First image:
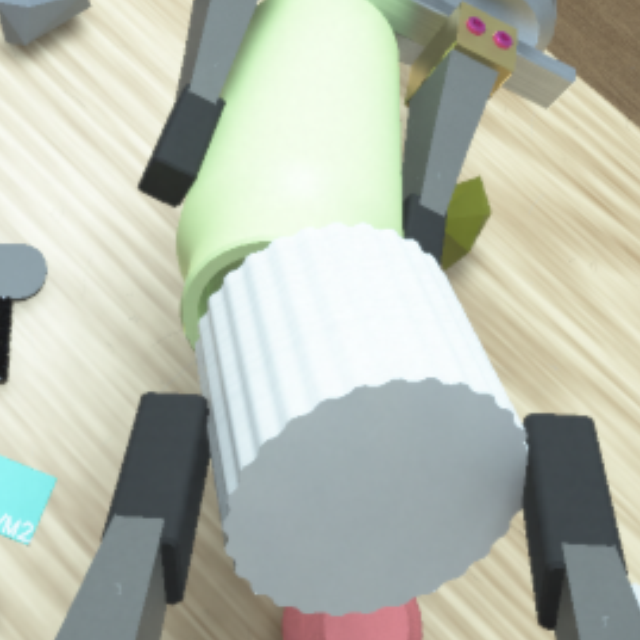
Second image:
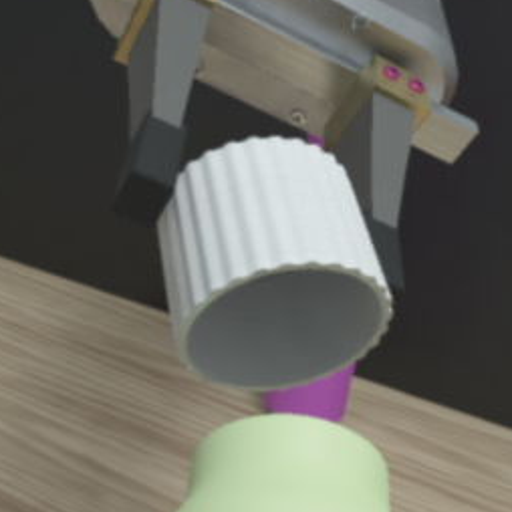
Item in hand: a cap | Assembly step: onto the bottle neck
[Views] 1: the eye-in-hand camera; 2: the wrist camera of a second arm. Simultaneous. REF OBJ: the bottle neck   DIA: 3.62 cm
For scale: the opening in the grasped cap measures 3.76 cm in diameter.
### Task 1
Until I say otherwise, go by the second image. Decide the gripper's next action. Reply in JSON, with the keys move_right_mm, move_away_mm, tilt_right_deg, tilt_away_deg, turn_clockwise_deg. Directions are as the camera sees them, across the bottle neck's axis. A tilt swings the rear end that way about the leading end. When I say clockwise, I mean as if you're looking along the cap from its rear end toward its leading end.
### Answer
{"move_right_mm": 2.2, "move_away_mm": 16.9, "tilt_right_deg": 15, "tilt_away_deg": 7, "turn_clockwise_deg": 0}
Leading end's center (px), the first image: (326, 333)
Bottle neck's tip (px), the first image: (278, 321)
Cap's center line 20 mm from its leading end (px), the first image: (358, 432)
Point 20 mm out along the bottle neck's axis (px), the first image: (266, 405)
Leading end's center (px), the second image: (285, 332)
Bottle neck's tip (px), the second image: (288, 471)
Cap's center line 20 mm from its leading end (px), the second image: (265, 252)
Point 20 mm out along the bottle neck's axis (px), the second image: (293, 384)
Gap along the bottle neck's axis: 18.8 mm
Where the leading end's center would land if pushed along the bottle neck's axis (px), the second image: (279, 415)
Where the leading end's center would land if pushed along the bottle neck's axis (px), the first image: (332, 258)
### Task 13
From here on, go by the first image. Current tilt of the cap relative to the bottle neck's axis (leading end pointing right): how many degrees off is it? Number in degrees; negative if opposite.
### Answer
-16.2
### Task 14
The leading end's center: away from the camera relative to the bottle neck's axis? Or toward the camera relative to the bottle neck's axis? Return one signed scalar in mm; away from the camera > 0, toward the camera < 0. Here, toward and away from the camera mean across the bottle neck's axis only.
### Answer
-14.9
